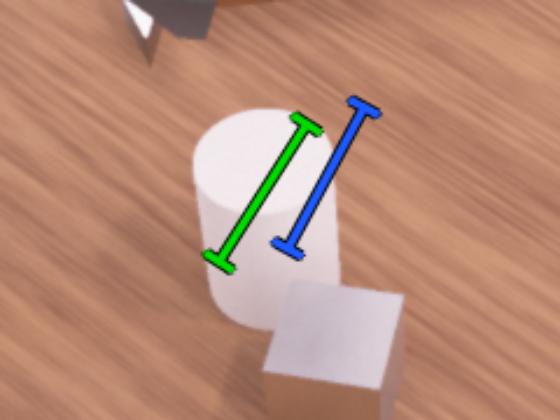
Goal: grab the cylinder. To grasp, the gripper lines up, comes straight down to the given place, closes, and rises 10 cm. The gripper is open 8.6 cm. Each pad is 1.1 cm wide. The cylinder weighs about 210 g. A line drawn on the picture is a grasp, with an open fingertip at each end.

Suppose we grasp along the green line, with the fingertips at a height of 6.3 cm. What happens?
It's held firmly, and lifts cleanly.
